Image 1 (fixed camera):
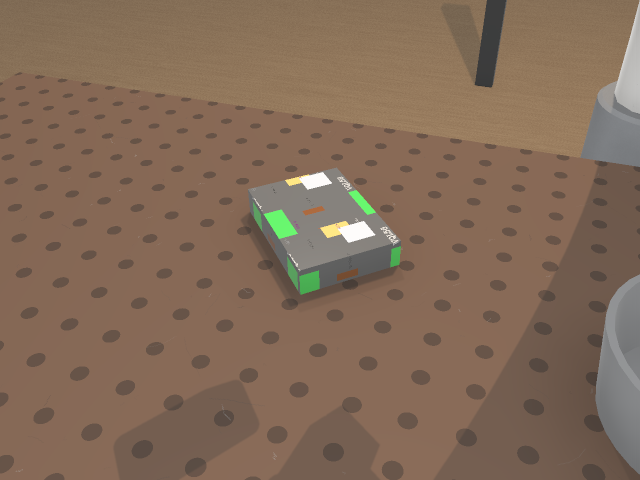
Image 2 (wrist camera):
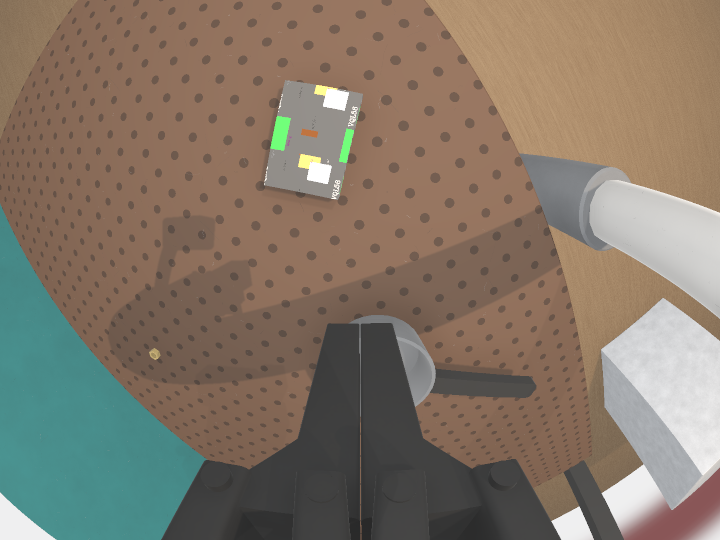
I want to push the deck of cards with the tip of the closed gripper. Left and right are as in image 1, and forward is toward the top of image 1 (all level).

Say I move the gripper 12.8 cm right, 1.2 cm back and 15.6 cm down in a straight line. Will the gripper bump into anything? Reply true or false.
false
